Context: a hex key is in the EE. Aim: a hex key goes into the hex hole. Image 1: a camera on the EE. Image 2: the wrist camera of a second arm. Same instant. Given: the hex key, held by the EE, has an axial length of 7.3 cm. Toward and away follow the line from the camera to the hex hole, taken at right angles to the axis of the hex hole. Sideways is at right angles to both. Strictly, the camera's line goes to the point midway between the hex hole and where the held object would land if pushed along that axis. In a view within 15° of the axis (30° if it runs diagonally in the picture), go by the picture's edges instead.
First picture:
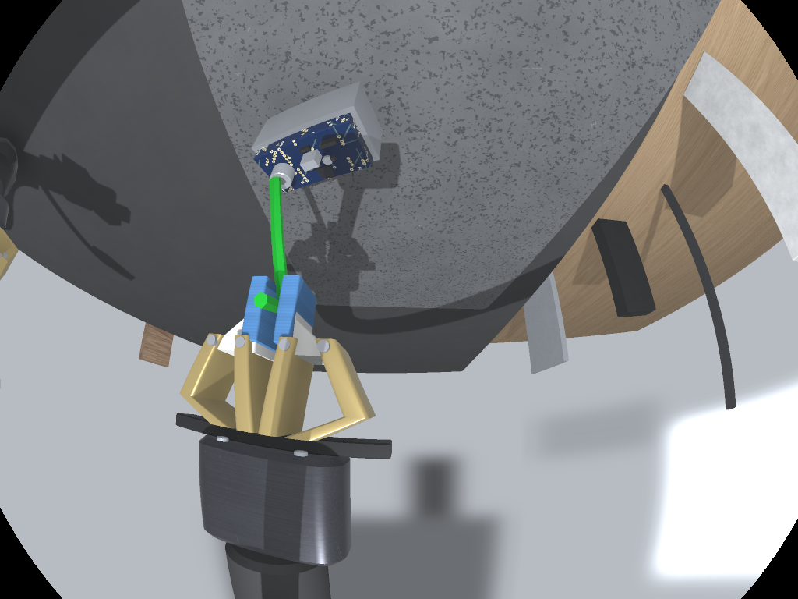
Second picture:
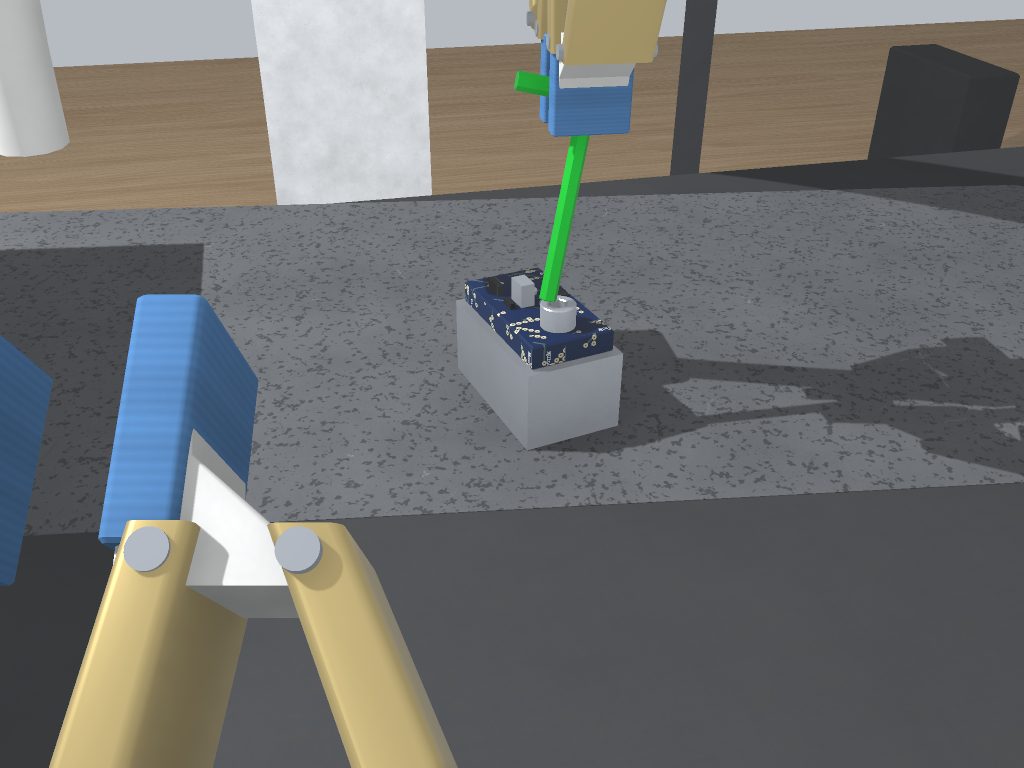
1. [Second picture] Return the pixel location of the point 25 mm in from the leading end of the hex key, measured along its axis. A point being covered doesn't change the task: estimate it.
(561, 229)
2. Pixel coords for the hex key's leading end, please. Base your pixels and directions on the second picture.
(547, 300)
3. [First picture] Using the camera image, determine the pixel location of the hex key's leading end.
(275, 179)
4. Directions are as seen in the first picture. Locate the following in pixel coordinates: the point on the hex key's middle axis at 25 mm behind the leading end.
(276, 219)
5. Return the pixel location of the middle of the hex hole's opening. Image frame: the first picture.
(280, 181)
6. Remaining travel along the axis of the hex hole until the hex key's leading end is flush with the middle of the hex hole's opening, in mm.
2 mm
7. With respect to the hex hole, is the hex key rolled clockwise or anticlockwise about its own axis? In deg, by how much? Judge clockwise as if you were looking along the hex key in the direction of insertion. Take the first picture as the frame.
16 degrees clockwise
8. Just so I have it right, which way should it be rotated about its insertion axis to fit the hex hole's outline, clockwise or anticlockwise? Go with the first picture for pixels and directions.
Anticlockwise
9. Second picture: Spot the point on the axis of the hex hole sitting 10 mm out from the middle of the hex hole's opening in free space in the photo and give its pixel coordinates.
(559, 277)
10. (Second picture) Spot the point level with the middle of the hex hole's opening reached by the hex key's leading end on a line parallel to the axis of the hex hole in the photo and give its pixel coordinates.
(547, 305)
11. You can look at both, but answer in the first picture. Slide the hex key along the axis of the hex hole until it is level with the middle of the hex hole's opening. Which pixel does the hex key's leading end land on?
(276, 176)
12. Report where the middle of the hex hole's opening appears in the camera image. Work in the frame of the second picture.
(558, 303)
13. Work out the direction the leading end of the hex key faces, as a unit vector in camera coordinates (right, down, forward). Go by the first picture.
[-0.21, -0.97, 0.16]
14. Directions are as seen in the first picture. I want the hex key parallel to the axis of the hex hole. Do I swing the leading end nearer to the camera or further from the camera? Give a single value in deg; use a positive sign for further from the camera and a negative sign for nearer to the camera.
4
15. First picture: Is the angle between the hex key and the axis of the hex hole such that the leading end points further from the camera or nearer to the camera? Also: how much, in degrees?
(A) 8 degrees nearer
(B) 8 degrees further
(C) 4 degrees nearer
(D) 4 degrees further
C
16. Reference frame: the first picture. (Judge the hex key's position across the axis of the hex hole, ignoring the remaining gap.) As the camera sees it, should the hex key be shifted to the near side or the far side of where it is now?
the far side
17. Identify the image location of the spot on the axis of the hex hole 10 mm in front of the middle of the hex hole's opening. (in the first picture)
(275, 195)
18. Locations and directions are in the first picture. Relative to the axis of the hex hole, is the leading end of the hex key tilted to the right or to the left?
Left
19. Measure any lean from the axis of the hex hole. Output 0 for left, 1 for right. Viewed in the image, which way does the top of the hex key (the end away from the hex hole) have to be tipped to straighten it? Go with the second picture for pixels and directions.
0
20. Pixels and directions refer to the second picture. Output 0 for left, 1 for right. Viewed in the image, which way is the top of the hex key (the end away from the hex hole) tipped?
1
